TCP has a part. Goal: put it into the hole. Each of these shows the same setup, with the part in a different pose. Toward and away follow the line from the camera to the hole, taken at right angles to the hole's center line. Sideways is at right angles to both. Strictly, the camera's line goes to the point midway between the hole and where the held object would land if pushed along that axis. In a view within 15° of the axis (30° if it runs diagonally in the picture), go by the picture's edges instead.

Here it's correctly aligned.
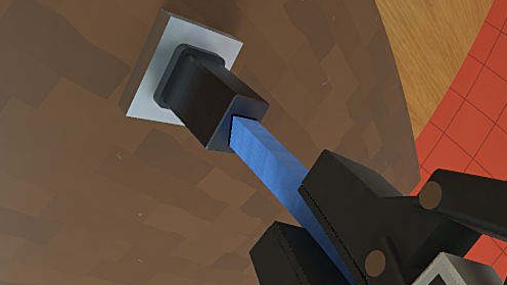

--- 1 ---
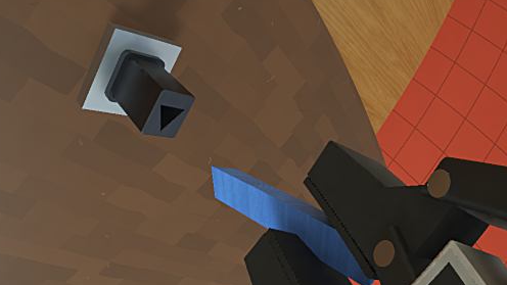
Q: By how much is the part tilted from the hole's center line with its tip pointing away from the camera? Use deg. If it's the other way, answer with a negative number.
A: +13

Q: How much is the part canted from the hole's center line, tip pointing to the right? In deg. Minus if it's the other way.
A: -16

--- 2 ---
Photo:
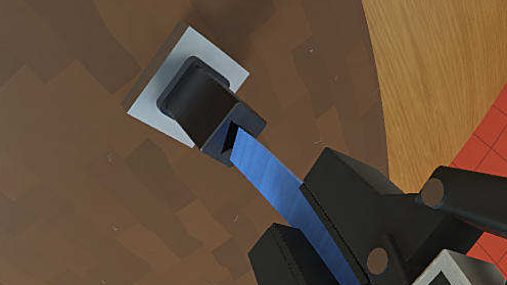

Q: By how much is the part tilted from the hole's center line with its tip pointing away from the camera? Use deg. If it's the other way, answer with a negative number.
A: +2

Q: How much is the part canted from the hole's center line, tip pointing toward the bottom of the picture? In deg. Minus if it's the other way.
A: +3

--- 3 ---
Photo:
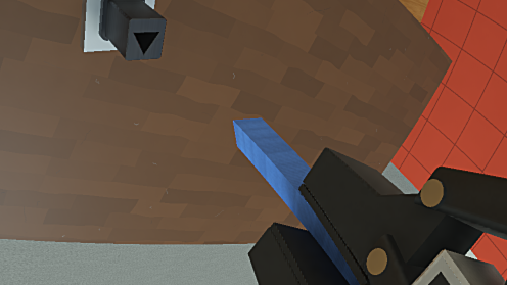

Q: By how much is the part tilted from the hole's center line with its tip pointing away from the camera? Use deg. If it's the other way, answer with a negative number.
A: -1

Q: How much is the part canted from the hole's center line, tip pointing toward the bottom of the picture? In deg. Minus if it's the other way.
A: +1

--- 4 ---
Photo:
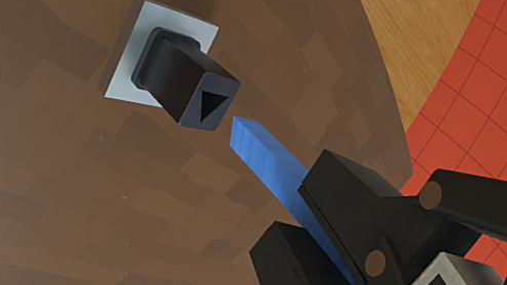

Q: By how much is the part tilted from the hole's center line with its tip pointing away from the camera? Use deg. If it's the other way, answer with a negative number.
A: 0

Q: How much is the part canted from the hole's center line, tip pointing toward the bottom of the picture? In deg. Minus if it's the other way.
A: 0

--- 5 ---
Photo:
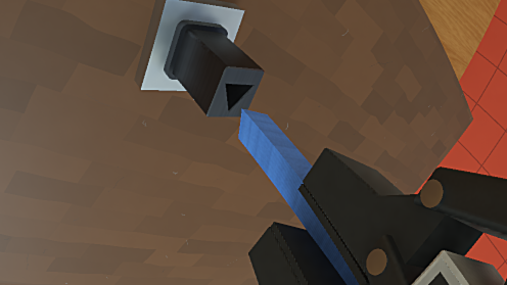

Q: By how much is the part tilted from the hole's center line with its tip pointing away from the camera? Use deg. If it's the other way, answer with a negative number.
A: 0

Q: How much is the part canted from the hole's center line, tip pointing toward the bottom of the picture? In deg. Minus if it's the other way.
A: 0

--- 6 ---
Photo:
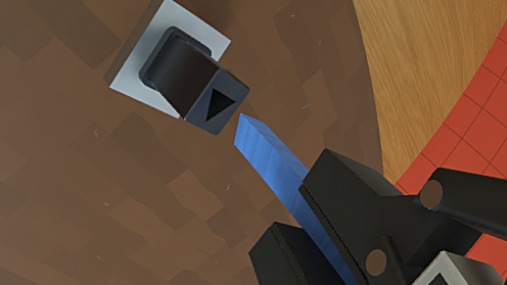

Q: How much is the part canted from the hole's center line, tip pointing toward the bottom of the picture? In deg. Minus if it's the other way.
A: -2

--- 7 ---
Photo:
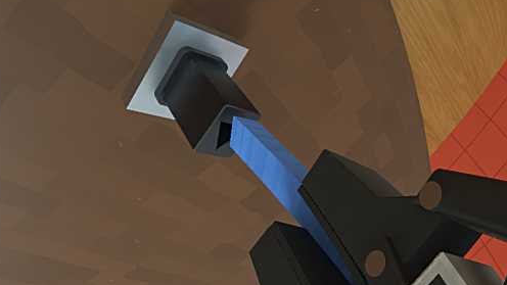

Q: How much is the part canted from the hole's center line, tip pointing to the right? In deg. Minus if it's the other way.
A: -8
